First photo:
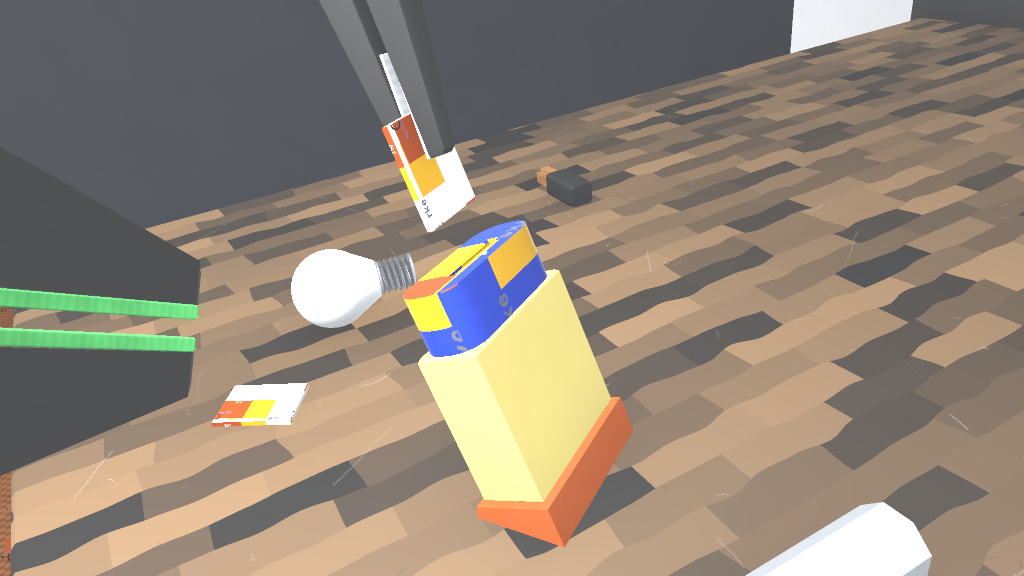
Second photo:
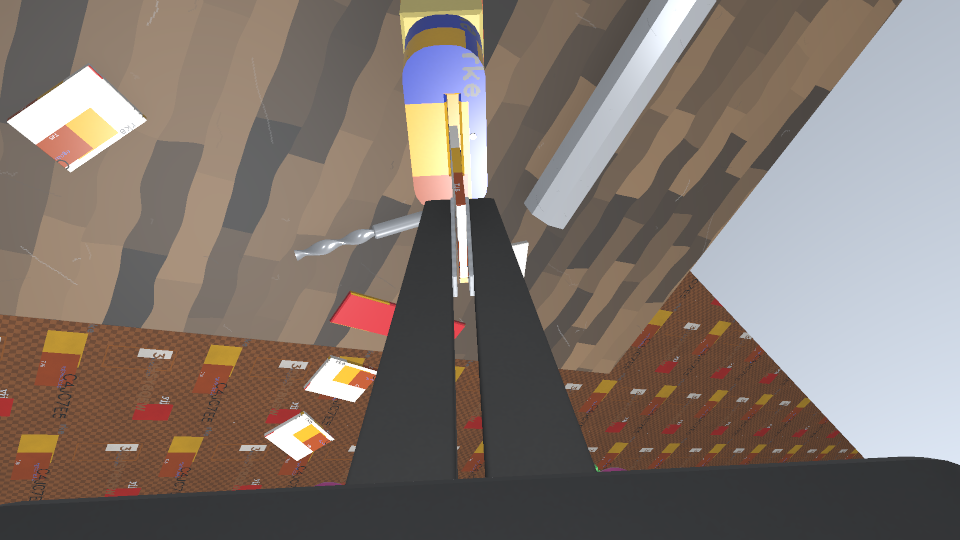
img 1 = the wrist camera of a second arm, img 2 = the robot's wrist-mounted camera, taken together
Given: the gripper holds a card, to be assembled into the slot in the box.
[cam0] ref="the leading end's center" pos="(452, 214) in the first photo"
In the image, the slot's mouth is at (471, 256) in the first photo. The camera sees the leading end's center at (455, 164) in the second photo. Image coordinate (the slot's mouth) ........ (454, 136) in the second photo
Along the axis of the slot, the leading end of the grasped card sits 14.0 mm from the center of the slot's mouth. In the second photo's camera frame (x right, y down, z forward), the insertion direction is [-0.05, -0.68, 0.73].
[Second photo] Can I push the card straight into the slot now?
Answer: Yes. It's lined up and straight, so slide it straight in.
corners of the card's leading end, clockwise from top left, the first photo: (427, 232), (470, 199), (475, 198), (433, 231)
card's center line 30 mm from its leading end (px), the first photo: (412, 119)
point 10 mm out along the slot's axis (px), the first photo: (458, 226)
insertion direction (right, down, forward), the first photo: [0.38, 0.87, 0.31]
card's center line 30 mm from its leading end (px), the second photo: (462, 240)
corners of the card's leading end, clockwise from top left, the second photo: (448, 125), (457, 125), (460, 200), (452, 201)
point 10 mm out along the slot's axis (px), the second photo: (455, 156)
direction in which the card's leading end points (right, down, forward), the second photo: [-0.08, -0.69, 0.72]
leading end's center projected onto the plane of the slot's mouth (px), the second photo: (453, 136)
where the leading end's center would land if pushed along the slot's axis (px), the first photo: (471, 256)
